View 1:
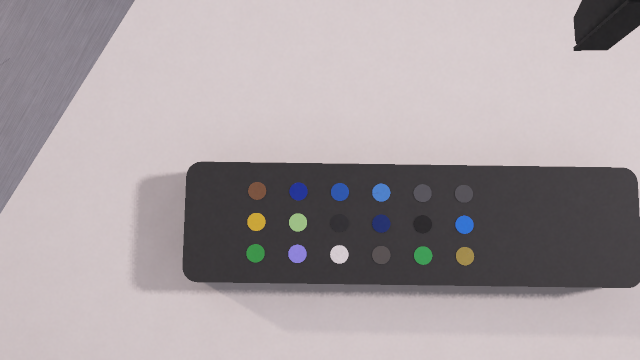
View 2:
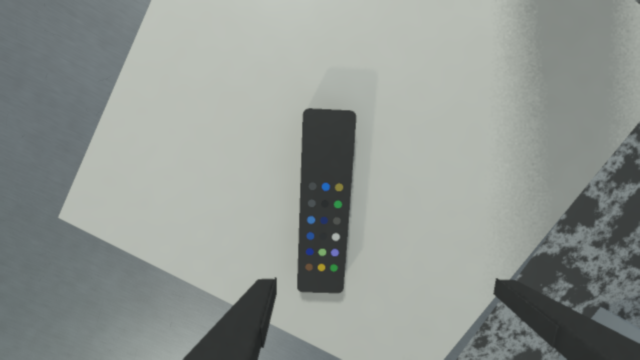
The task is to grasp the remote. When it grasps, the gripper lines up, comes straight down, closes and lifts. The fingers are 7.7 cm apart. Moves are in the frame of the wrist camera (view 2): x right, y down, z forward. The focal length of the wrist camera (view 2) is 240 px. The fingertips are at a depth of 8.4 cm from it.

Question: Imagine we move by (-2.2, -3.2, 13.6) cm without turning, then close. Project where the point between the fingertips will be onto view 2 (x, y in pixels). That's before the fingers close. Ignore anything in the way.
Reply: (321, 185)

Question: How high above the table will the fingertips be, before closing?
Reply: 1.4 cm

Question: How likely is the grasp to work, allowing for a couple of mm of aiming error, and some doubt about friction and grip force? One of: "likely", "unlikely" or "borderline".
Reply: likely

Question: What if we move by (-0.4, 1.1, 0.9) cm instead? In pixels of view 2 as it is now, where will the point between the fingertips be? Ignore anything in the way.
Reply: (370, 302)

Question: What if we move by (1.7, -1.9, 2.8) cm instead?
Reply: (405, 219)

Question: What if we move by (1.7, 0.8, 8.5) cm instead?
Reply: (377, 244)

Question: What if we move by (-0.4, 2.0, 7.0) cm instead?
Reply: (349, 268)

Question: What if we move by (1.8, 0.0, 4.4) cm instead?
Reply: (396, 249)

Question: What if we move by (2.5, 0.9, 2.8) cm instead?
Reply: (422, 279)

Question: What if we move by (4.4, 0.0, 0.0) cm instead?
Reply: (511, 285)

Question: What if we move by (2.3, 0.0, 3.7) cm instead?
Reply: (412, 253)
